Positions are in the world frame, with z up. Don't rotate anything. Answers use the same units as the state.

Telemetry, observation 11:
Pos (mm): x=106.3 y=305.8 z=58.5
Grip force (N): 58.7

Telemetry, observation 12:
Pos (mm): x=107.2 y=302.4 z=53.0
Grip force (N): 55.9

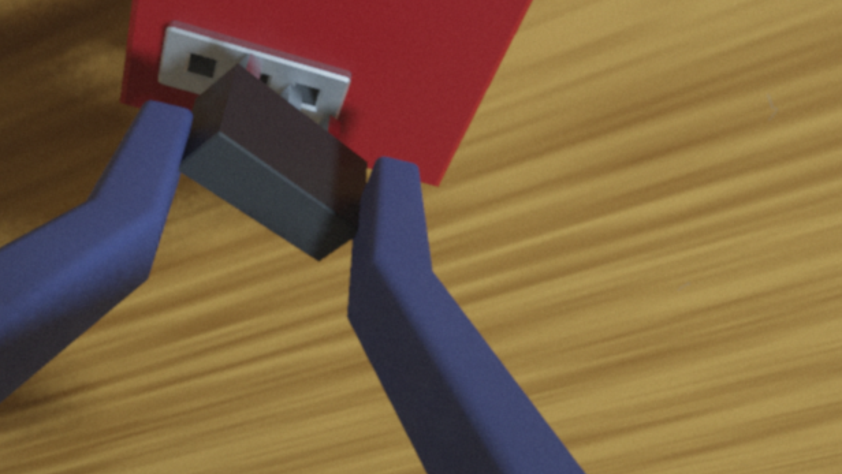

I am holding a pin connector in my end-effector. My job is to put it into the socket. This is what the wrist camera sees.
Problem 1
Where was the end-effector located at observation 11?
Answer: x=106.3 y=305.8 z=58.5
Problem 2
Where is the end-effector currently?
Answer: x=107.2 y=302.4 z=53.0
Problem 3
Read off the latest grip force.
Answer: 55.9 N
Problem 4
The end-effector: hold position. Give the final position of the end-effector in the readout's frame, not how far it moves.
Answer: x=107.2 y=302.4 z=53.0
